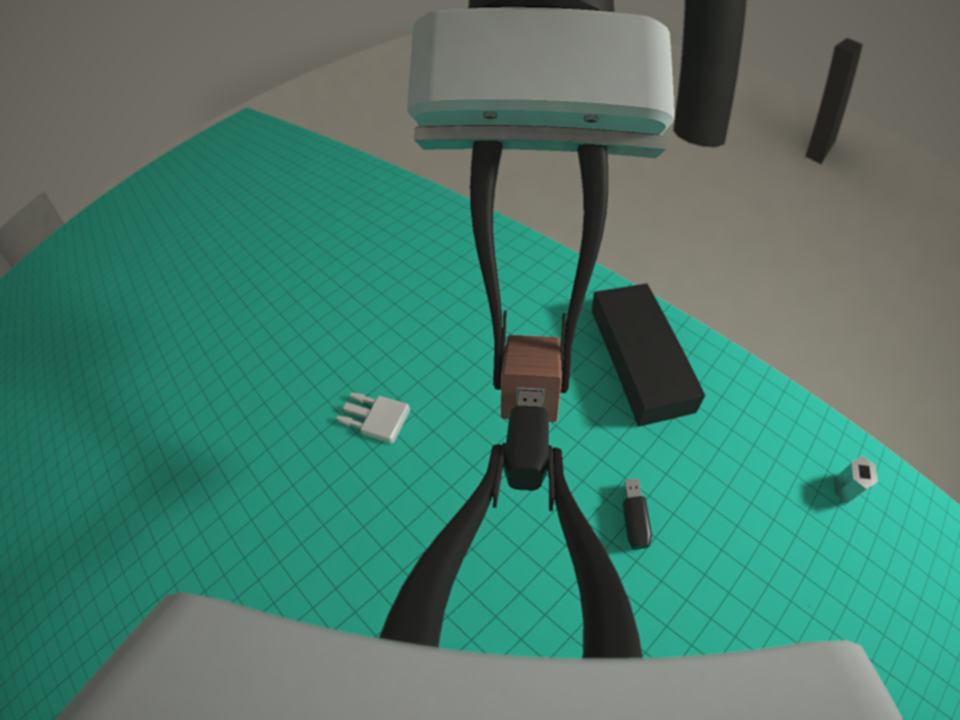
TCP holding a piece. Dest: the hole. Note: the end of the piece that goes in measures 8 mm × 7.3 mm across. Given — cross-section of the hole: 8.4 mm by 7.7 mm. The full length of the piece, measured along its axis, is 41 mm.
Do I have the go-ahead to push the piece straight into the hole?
Yes. It's lined up and straight, so slide it straight in.
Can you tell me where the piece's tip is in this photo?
(530, 399)
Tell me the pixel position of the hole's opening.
(530, 398)
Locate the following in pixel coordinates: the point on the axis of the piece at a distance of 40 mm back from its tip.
(525, 478)
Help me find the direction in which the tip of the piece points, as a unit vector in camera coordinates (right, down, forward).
[0.12, -0.49, 0.86]
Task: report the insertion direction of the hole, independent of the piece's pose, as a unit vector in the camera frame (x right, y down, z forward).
[0.12, -0.49, 0.86]
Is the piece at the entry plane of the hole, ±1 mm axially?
yes
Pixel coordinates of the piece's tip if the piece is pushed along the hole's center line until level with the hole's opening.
(530, 398)
